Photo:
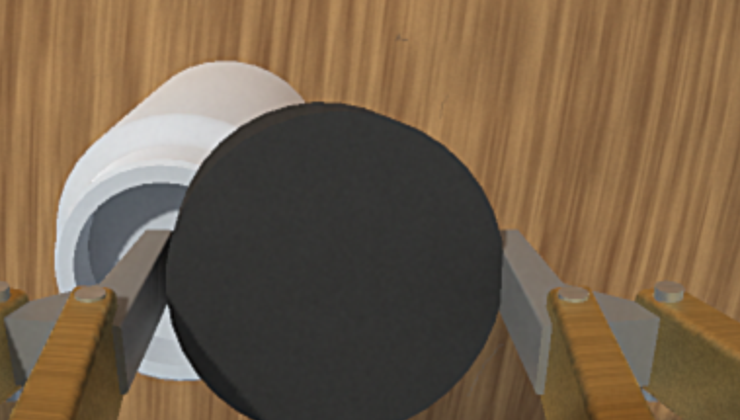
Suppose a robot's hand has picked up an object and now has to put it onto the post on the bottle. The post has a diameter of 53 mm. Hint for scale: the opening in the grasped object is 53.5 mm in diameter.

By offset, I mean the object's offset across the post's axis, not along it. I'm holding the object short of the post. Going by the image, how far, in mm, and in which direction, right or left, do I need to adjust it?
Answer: 28 mm, left
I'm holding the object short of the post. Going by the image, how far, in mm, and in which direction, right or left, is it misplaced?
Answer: 28 mm, right
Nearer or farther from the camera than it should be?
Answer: nearer
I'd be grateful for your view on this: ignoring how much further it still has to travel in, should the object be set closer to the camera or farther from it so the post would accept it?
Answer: farther
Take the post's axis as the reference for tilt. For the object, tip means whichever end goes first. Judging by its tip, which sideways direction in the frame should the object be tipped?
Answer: Right
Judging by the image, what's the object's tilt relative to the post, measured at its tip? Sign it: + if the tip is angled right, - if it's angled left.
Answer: -5.1°
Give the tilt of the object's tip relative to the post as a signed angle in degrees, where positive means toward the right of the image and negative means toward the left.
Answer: -5.1°
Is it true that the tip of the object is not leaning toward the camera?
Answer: Yes
